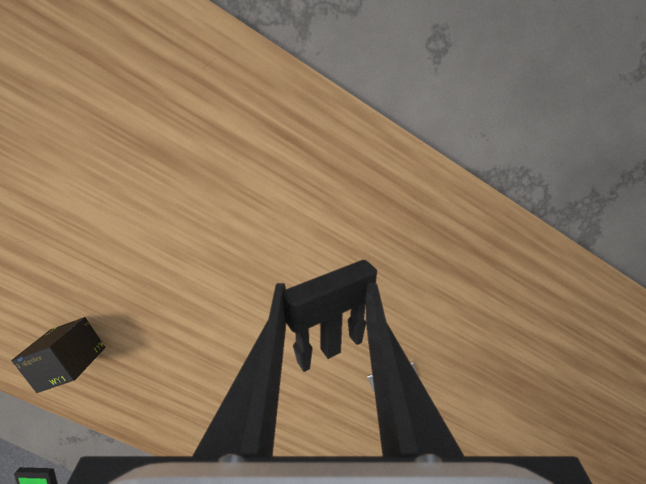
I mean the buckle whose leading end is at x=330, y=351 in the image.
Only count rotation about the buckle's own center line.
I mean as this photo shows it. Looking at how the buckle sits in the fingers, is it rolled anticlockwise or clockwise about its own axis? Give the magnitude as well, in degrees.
Anticlockwise, 31°

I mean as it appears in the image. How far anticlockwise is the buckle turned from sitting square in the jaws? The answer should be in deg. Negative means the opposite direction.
31

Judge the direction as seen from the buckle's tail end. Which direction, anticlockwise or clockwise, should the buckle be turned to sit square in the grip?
Clockwise
